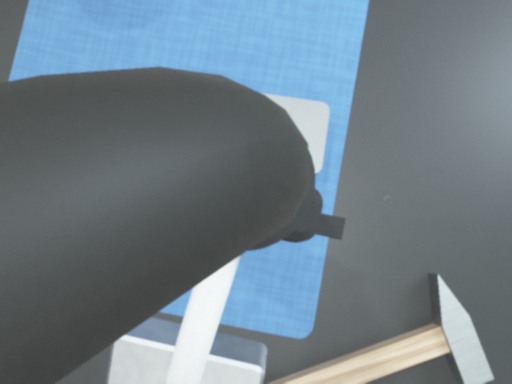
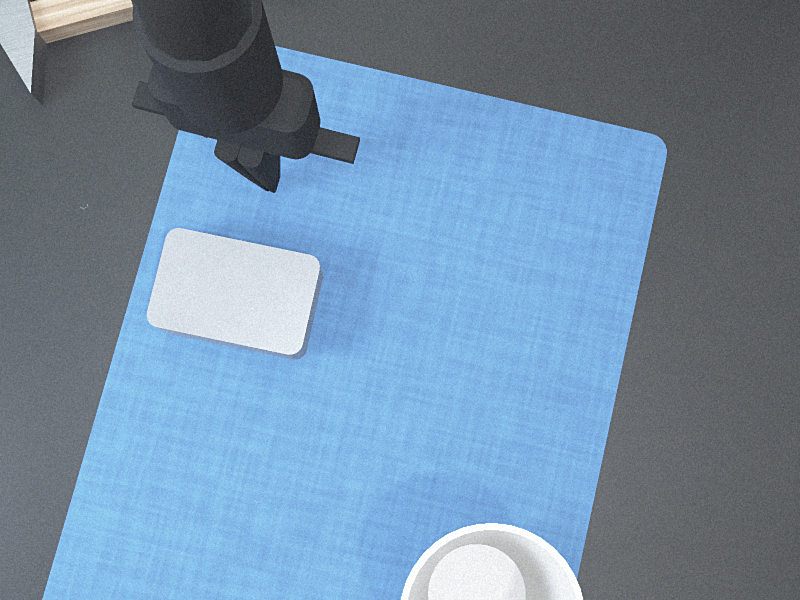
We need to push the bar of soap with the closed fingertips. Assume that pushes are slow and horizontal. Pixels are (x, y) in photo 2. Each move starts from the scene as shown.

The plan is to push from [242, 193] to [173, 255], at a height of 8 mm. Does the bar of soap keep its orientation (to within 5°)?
No.

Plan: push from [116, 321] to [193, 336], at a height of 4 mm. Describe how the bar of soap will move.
It slides, and turns counterclockwise by about 15° (seen from above).

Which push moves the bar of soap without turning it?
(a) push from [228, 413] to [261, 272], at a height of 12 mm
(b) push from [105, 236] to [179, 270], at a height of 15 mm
(b)
